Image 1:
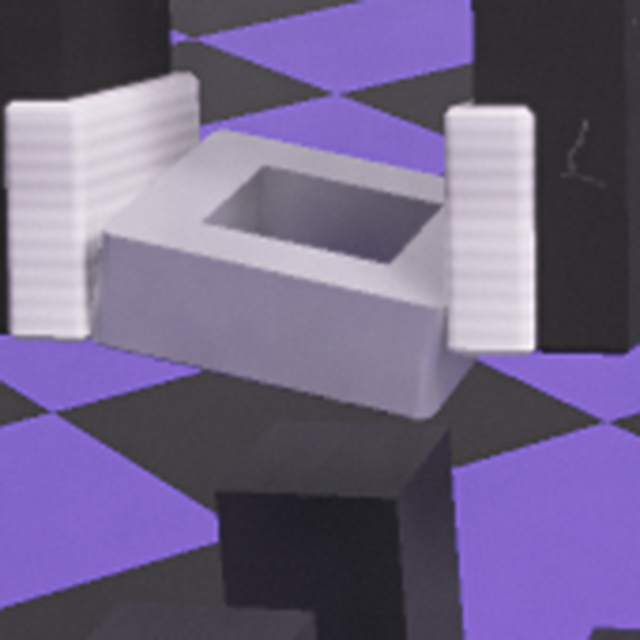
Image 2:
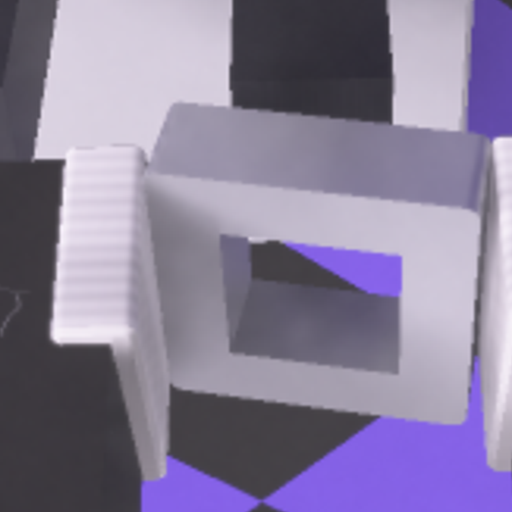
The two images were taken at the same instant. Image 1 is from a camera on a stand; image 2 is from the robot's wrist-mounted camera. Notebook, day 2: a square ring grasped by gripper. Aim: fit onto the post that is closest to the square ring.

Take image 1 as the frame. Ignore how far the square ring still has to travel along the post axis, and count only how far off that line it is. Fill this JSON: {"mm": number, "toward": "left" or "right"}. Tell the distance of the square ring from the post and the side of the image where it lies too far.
{"mm": 0.9, "toward": "left"}
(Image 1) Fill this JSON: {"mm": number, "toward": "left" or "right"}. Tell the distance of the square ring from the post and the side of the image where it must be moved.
{"mm": 0.9, "toward": "right"}
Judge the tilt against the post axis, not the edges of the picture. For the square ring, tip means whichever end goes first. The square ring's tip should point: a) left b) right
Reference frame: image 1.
b
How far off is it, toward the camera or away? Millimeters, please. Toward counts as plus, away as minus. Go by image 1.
-1.5 mm
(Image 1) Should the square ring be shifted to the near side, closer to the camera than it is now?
Yes
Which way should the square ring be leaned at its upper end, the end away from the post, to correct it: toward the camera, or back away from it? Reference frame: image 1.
Back away from it
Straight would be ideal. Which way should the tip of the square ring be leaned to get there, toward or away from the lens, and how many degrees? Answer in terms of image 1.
Toward the lens, 3.3°
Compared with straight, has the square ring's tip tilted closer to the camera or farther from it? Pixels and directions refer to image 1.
Farther from the camera.
